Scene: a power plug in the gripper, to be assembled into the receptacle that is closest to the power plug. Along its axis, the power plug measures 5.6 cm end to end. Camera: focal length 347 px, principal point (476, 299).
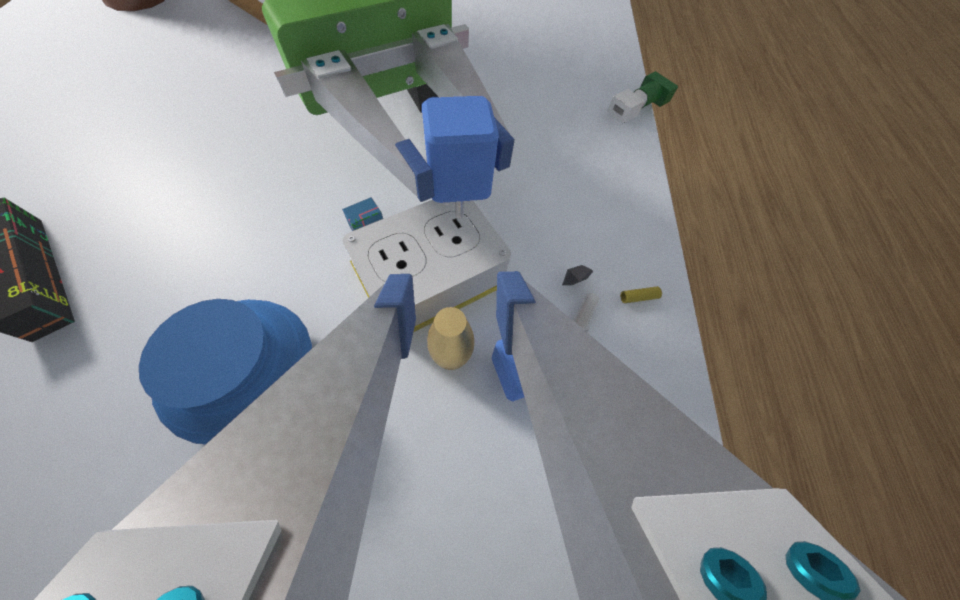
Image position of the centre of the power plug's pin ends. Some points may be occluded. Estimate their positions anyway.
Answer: (458, 207)

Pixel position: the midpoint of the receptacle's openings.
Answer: (452, 233)

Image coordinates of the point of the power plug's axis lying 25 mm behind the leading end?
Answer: (458, 172)

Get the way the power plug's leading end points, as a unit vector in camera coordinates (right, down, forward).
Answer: [-0.05, 0.45, 0.89]

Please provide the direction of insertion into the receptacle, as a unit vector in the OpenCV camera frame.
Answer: [-0.05, 0.45, 0.89]

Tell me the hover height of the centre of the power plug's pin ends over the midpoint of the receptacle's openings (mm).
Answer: 20.1

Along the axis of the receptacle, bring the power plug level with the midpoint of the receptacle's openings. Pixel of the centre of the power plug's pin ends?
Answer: (458, 229)

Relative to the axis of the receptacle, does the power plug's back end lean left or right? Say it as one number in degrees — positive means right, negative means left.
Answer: 0

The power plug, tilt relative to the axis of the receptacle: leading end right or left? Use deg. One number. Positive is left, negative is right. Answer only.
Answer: 0

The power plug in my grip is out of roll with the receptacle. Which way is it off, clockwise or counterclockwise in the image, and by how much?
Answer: Clockwise, by 22°.

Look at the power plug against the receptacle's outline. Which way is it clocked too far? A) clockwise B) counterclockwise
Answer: A

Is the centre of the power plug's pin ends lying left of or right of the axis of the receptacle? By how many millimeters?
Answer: 3.8 mm right

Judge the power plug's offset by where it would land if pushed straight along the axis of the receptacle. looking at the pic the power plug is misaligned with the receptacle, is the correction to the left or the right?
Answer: to the left

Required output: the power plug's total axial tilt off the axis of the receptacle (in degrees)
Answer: 0
